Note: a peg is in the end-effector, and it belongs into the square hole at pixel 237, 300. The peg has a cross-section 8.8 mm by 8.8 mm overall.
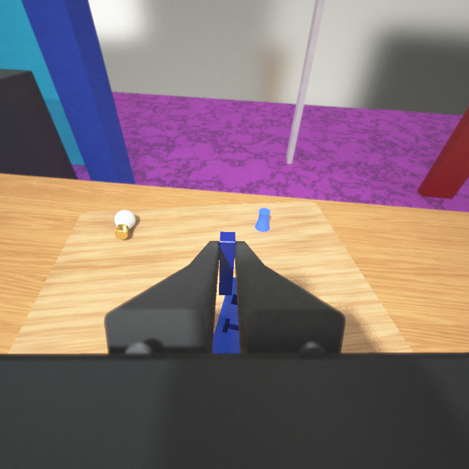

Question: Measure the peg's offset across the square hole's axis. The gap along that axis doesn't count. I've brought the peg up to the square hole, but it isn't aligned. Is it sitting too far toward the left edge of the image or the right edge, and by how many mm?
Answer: The left edge, 9 mm
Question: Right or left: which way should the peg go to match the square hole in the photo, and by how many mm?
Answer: Right, 9 mm
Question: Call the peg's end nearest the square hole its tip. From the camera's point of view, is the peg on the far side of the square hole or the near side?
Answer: The near side
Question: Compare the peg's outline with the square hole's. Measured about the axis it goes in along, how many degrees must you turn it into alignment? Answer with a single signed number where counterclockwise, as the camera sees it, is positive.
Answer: -12.8 degrees
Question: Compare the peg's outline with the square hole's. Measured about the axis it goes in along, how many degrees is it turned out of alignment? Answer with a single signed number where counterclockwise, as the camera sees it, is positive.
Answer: +12.8 degrees
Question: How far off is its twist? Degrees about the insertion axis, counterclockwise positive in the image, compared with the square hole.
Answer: +12.8
